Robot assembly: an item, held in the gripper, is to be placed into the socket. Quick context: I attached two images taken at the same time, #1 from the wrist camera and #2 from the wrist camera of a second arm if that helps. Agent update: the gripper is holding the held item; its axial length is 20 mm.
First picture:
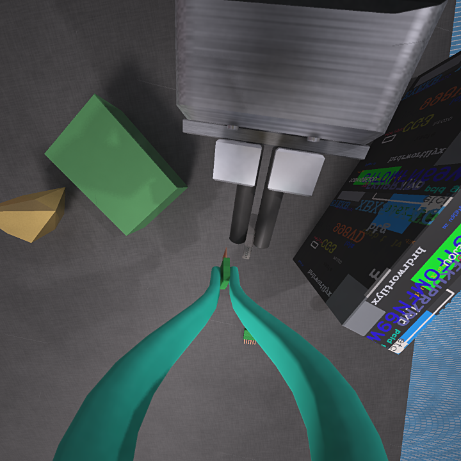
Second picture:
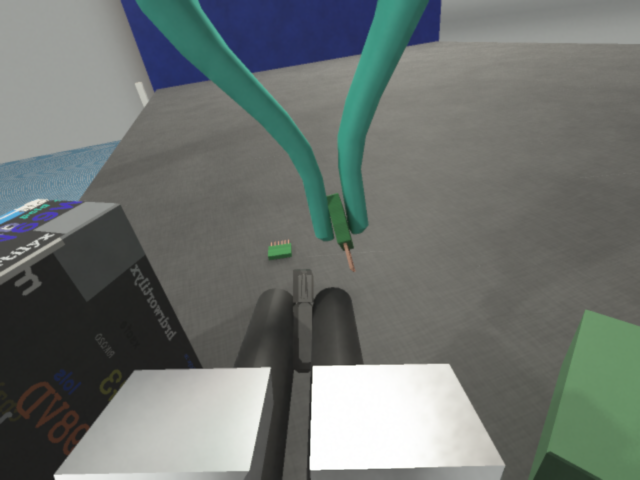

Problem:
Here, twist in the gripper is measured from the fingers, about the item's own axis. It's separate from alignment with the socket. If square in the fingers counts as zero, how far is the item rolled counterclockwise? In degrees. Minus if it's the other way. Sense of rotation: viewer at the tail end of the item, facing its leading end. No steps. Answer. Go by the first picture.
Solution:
-9
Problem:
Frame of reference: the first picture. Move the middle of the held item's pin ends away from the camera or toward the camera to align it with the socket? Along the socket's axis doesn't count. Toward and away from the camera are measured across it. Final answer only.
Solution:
Toward
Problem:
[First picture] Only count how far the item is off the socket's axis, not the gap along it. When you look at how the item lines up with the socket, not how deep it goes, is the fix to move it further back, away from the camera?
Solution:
No
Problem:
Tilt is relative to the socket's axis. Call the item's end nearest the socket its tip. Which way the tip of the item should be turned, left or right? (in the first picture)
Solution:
It should be turned to the right.
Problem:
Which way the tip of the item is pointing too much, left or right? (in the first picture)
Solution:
It points too much to the left.
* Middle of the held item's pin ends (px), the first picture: (224, 252)
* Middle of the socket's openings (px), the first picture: (246, 253)
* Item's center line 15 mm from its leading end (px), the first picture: (224, 276)
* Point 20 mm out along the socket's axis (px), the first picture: (240, 286)
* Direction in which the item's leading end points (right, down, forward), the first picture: [-0.01, -0.84, 0.54]
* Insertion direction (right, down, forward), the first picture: [0.21, -0.82, 0.53]
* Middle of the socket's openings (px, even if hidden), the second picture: (304, 272)
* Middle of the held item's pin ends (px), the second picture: (353, 270)
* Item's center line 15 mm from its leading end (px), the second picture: (339, 219)
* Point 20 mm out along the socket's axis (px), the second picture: (303, 199)
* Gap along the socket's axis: 0.0006 m
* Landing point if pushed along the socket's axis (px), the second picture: (353, 272)
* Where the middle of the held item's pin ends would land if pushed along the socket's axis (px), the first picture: (224, 251)
